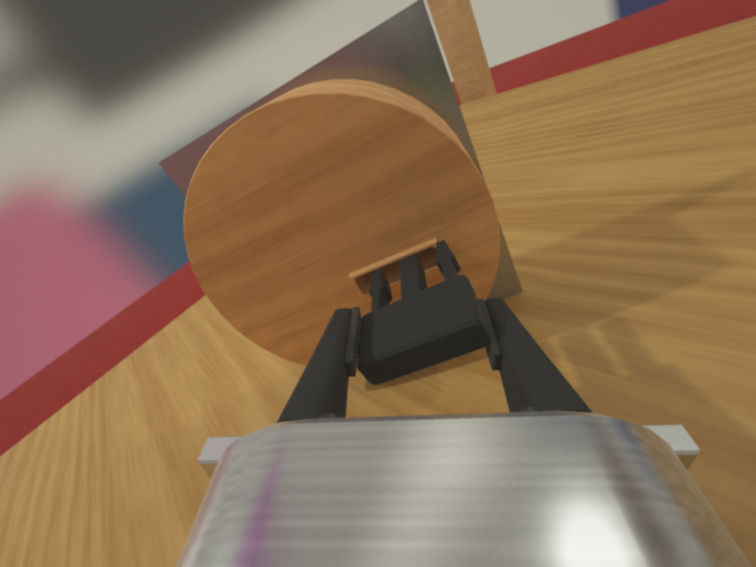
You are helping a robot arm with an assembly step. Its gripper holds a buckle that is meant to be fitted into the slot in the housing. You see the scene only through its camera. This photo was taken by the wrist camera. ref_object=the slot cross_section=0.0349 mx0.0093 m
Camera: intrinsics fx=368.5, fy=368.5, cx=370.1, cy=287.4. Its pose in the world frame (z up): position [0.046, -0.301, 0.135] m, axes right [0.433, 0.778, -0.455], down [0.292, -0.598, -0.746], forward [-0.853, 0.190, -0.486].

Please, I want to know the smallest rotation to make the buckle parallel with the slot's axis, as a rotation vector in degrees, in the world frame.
[-1, -1, -1]

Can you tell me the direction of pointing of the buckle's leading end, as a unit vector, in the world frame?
[-0.85, 0.53, 0.02]

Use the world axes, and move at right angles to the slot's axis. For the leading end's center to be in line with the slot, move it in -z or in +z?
-z

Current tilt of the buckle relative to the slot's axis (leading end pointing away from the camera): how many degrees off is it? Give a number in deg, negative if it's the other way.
-1

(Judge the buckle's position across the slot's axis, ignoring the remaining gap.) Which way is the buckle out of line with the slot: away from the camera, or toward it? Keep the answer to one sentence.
It is out of line toward the camera.

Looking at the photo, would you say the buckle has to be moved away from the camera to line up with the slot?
Yes

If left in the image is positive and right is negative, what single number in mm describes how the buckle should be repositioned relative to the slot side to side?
+6 mm

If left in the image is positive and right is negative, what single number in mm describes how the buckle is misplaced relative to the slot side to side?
-6 mm

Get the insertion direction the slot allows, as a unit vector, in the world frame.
[-0.84, 0.54, 0.00]

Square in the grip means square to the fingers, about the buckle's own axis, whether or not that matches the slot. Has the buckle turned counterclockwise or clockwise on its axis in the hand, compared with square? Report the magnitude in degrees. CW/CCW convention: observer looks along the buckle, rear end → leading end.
counterclockwise, 23°
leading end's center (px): [411, 264]
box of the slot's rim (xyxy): [353, 245, 443, 295]
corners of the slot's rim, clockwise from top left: [353, 278], [434, 245], [443, 264], [363, 295]
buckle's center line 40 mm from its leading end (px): [419, 335]
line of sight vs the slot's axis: 32°
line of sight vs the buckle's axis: 32°
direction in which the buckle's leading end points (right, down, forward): [0.04, -0.58, 0.82]
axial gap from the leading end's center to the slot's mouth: 1 mm
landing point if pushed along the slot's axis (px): [411, 262]
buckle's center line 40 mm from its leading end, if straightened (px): [417, 334]
